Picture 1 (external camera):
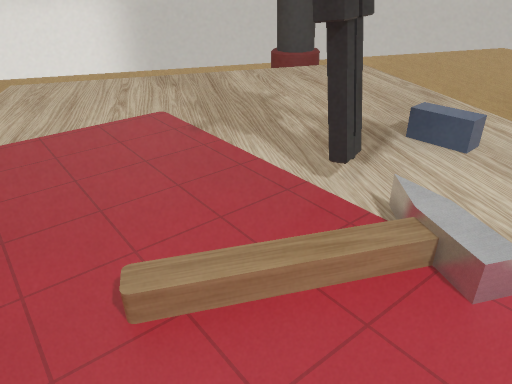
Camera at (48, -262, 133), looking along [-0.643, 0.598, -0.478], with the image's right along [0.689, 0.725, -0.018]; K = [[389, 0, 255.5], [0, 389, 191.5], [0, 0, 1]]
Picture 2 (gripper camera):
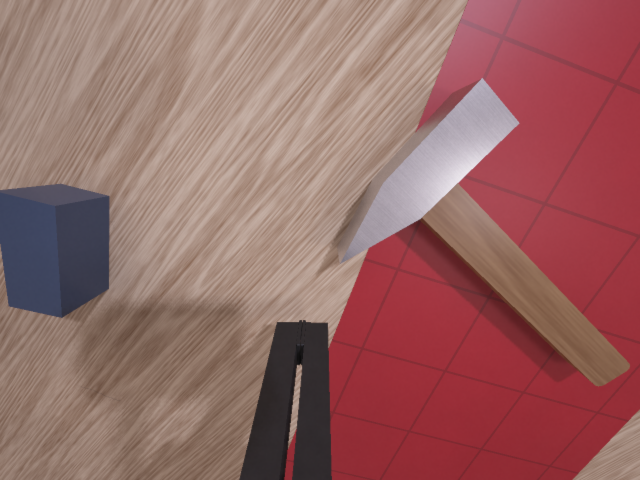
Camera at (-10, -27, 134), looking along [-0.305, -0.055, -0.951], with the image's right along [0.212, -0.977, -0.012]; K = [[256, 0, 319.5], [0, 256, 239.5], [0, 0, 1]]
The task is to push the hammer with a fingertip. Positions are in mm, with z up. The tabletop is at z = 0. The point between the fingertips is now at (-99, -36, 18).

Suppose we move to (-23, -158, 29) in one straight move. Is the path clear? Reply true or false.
true
